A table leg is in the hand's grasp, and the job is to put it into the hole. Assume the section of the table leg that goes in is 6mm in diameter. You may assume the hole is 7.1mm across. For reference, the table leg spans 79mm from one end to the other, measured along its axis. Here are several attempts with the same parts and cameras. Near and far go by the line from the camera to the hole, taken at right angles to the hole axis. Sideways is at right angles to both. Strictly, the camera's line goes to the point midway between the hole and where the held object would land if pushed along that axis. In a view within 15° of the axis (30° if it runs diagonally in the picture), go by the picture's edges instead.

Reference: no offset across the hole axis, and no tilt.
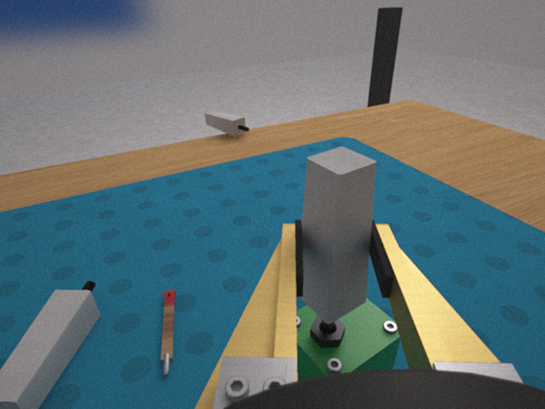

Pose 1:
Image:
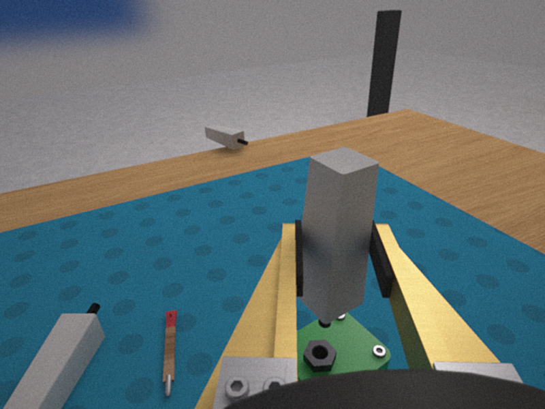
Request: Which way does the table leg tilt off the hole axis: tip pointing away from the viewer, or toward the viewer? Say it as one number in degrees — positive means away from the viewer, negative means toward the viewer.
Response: 0

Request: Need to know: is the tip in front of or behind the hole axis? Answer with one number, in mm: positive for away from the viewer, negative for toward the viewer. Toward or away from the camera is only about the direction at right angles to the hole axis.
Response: -0.2

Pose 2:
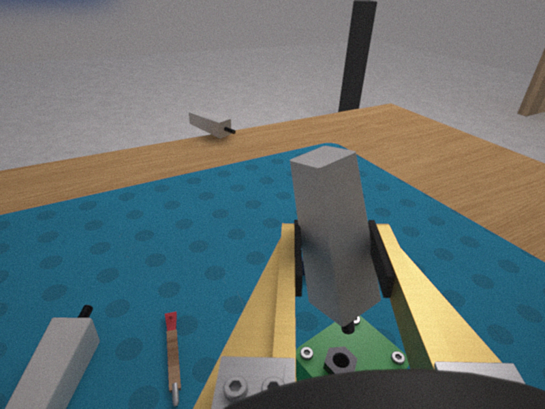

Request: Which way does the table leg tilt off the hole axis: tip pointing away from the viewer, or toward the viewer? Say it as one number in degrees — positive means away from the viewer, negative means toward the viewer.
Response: -3

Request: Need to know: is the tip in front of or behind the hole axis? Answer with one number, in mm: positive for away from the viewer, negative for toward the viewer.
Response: -0.1

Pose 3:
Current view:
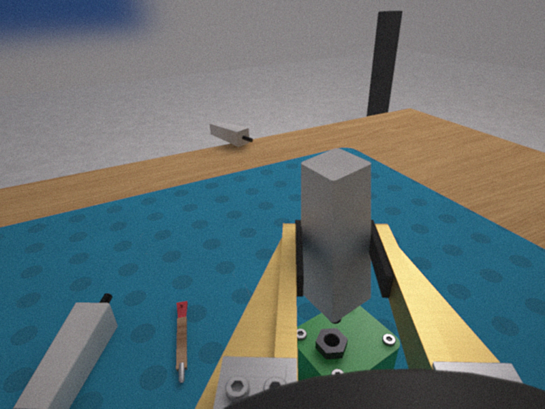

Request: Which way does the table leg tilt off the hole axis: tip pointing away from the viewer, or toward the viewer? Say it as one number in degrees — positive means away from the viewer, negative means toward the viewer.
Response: 4

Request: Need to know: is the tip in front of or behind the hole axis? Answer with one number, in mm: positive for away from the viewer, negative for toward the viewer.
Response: -4.0

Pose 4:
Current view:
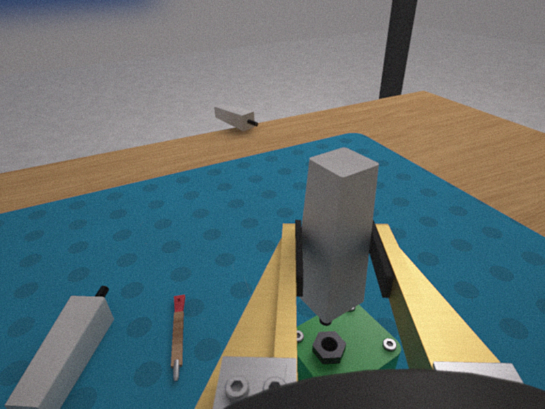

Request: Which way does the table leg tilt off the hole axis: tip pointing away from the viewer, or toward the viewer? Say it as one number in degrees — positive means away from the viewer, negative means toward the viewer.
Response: -2

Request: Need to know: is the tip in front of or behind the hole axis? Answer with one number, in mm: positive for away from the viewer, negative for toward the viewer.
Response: 0.7

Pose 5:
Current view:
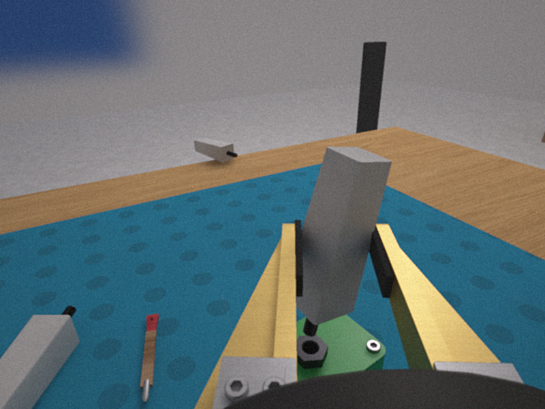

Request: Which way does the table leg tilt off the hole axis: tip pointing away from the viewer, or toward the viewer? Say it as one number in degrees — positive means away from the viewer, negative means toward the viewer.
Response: -5

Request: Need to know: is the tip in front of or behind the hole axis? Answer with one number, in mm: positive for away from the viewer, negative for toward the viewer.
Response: -1.4
